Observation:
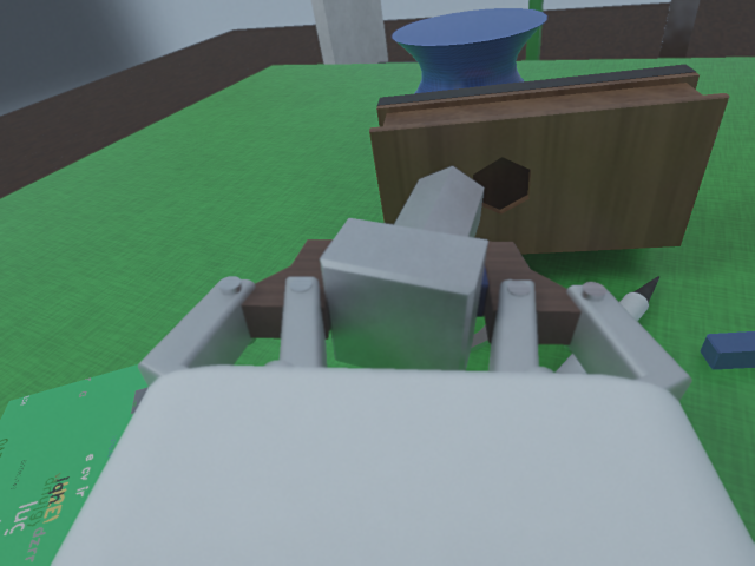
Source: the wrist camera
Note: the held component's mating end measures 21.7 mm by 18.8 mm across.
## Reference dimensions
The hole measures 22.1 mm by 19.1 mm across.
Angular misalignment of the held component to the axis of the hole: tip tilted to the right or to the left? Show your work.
Tip at (449, 200)
50 mm back along its center line: (401, 314)
If it were straight, that would be at (450, 318)
The difference has a component of 49.1 px to the left
At about 4.66 px/mm, that's 49.1 / 4.66 = 10.5 mm
Its rear end leans asin(10.5 / 50) = 12° that way, so its tip points to the right
Answer: Right
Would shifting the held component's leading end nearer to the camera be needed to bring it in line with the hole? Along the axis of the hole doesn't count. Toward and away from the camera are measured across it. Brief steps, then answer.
Tip at (449, 200), hole at (501, 186)
Gap along the axis ≈ 26.2 mm
Pushed straight in, it lands at (449, 161)
Its miss has a component of 32.8 px nearer to the camera
Scale that way ≈ 2.67 px/mm
Offset = 32.8 / 2.67 = 12.3 mm
Answer: No
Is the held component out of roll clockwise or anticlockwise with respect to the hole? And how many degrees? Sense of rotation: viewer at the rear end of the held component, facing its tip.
7° clockwise
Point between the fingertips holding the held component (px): (409, 256)
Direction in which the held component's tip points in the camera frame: [0.31, -0.63, 0.72]
